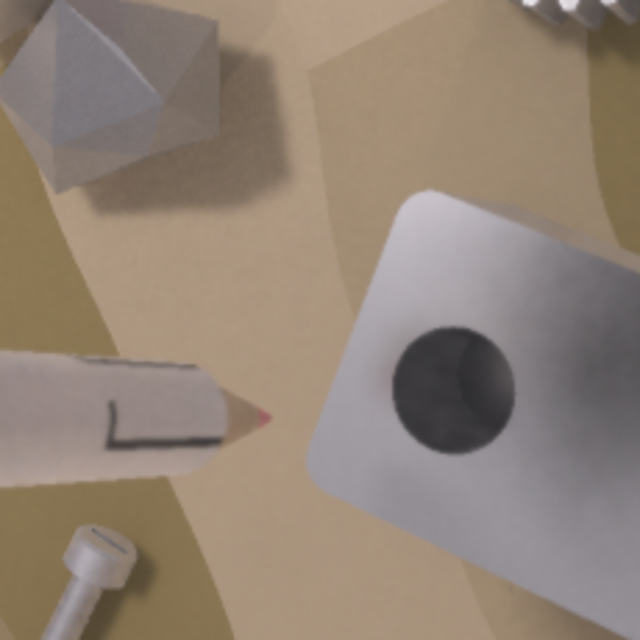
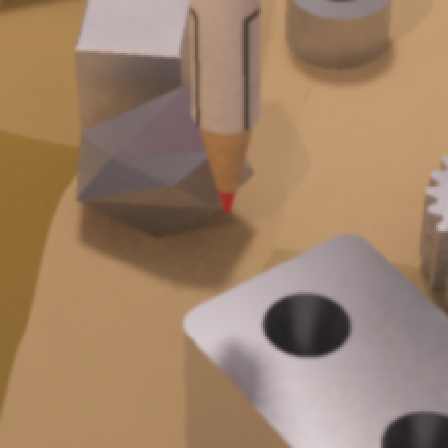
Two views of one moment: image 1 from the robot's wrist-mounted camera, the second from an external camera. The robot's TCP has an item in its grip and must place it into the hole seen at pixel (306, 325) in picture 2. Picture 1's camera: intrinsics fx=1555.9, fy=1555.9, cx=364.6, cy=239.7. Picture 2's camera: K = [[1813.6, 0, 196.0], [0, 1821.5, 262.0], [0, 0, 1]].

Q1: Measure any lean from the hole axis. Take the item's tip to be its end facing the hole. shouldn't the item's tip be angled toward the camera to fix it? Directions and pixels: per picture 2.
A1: no
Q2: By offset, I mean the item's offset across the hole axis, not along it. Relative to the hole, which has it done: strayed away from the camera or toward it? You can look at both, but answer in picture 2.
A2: away
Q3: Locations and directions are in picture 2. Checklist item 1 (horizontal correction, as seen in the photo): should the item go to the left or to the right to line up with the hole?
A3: Right
